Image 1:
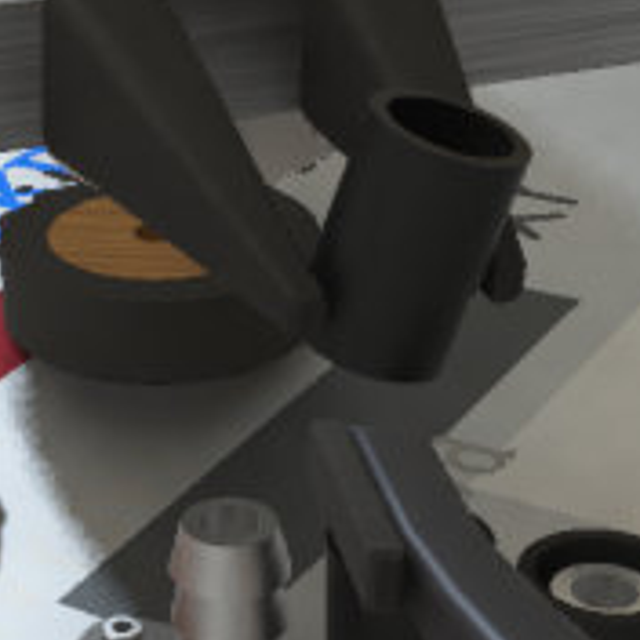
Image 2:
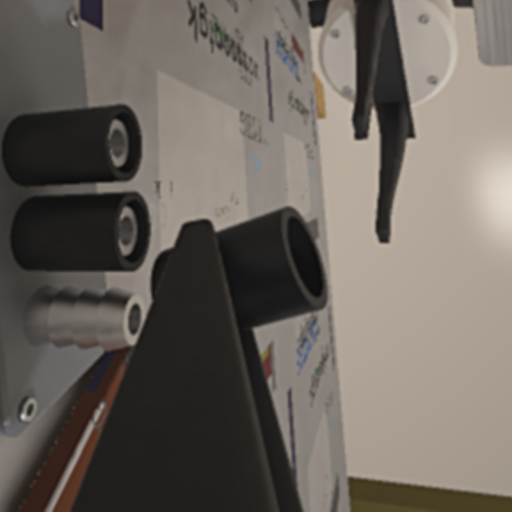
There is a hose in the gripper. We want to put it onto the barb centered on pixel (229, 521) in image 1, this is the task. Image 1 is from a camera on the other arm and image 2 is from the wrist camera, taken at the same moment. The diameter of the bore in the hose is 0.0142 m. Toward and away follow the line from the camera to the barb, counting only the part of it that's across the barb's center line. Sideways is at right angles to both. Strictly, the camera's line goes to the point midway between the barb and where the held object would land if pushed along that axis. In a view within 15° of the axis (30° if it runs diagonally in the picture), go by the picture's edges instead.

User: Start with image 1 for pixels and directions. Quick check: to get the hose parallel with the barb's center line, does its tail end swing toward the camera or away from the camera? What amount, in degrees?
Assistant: Away, 1°

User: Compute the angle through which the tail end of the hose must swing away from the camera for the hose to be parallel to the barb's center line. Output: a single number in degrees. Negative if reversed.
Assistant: 1

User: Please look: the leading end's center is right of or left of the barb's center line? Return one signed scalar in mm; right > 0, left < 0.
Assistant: 15.3

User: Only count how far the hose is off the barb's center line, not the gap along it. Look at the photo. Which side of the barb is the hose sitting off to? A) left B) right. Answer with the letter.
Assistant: B

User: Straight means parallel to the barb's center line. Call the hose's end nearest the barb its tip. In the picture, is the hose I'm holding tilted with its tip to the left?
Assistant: Yes

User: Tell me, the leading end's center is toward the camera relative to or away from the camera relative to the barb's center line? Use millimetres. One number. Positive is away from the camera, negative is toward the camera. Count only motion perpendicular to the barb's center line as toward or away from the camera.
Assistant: 10.4

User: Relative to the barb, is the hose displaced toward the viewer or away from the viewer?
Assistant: Away from the viewer

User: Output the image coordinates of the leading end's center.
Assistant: [366, 340]

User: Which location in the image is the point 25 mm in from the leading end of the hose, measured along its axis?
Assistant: [442, 146]

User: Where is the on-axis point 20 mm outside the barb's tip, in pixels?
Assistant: [226, 363]

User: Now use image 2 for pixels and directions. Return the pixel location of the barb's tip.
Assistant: [134, 319]

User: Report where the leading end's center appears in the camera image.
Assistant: [177, 295]

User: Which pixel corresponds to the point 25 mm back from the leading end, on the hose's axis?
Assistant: [292, 259]

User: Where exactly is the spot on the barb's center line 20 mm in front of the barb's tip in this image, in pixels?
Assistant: [216, 322]

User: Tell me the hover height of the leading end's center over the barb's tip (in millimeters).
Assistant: 17.8 mm

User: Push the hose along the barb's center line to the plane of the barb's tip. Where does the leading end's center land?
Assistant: [97, 294]

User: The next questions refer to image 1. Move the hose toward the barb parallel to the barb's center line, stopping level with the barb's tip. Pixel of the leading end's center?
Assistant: [365, 478]
